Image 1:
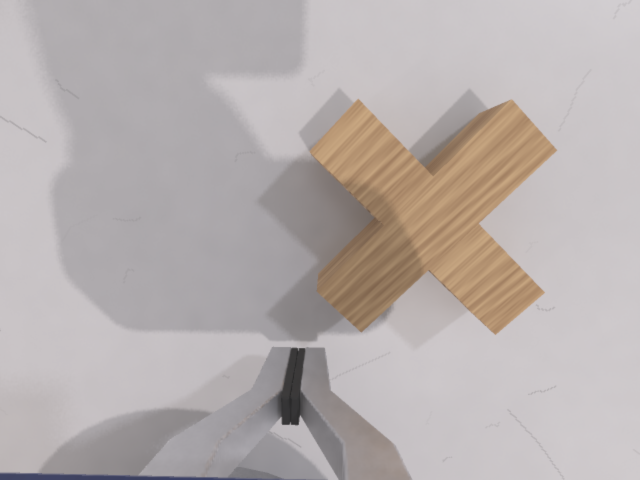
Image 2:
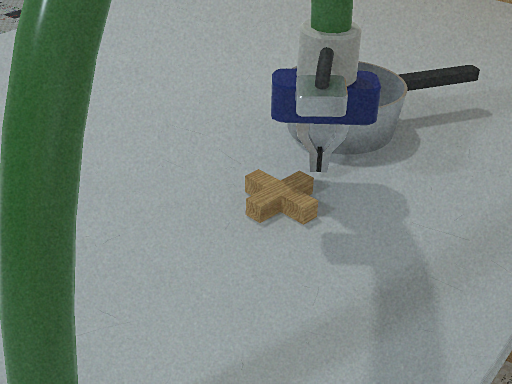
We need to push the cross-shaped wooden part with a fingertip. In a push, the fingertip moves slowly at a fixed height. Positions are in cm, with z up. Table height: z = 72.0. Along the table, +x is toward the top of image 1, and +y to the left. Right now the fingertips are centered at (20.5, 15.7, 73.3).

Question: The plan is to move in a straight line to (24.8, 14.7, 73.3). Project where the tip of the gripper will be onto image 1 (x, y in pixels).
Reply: (327, 245)

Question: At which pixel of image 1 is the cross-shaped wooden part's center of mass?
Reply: (421, 220)

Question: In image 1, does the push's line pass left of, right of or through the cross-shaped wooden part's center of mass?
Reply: Left of it

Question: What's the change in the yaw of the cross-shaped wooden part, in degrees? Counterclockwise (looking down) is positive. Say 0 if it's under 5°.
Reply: -20

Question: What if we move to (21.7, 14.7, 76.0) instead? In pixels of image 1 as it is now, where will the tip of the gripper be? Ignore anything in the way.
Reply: (326, 372)
